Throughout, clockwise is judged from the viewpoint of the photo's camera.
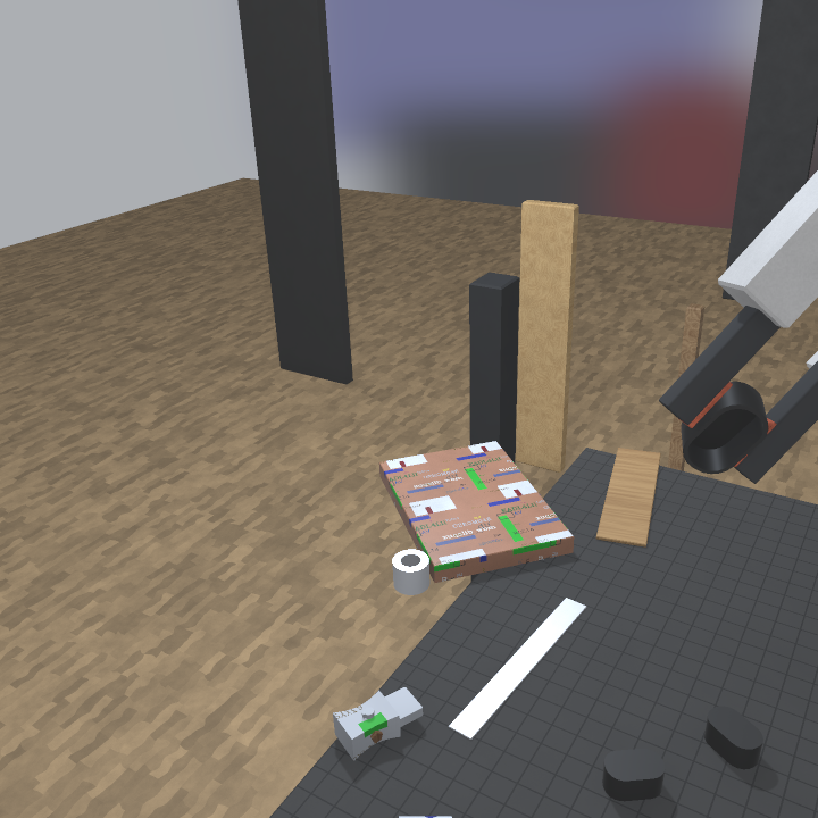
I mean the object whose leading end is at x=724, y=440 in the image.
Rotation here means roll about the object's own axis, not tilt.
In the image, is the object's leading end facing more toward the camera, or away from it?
Toward

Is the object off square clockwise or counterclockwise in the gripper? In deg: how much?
Counterclockwise, 8°
